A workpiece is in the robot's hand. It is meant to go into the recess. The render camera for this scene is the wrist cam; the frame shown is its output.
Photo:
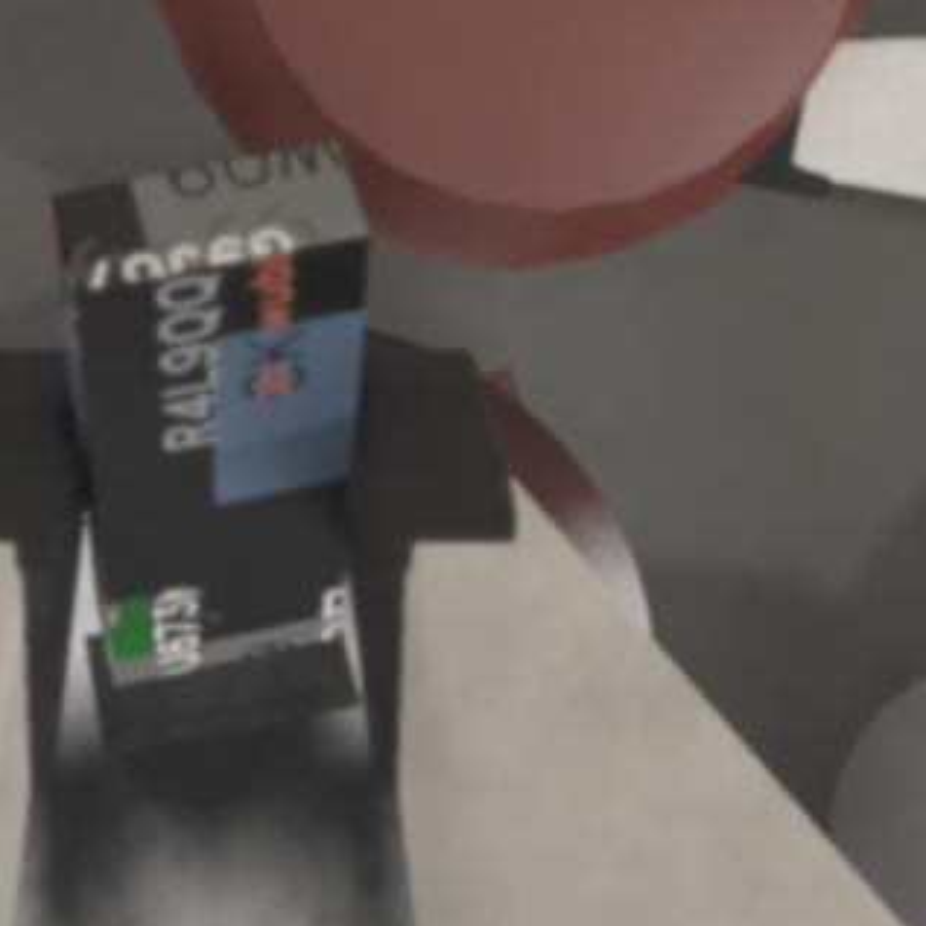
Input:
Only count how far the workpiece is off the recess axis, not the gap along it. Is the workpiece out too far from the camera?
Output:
Yes
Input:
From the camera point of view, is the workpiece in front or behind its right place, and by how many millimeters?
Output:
Behind, 2 mm
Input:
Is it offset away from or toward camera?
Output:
Away
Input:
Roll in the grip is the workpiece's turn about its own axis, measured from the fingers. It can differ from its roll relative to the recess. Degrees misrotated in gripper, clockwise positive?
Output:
-13°
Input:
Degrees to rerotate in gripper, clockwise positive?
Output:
+13°
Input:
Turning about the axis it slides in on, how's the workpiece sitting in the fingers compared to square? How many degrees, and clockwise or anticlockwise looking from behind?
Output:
13 degrees anticlockwise
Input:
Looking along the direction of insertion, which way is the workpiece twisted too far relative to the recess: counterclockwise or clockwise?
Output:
counterclockwise
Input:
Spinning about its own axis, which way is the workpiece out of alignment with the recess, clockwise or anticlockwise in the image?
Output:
It's out anticlockwise.
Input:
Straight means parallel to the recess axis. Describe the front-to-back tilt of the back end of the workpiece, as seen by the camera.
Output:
Leaning away from the camera
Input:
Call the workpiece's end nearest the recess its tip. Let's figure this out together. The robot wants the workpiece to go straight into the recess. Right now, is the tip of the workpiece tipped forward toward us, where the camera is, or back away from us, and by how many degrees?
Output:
Forward toward us, 2 degrees.
